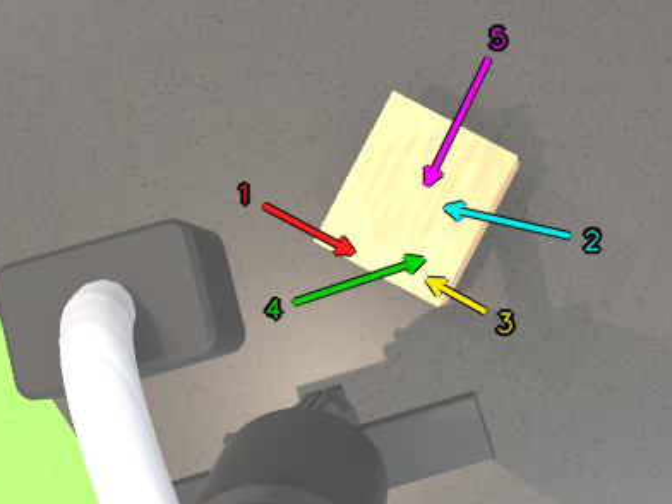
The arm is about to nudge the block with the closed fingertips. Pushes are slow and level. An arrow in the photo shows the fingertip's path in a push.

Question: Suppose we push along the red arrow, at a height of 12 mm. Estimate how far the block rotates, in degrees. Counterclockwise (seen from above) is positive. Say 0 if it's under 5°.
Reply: 29

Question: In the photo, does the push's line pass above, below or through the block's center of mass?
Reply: Below it

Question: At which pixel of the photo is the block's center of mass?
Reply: (421, 202)
